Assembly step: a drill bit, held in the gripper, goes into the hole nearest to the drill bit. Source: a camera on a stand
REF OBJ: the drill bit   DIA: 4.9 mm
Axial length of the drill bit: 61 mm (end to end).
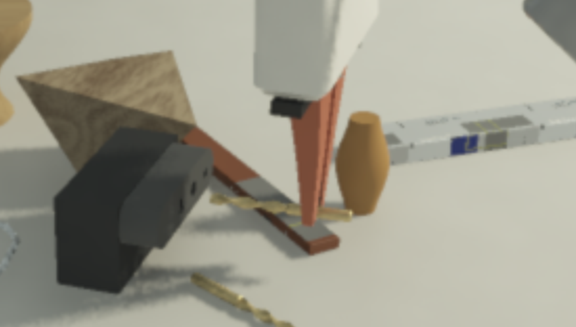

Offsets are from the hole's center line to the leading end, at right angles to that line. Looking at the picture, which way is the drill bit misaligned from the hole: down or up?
Down
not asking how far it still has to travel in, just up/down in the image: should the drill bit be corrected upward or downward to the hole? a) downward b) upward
b
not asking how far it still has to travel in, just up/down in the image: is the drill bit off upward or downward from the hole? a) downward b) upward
a
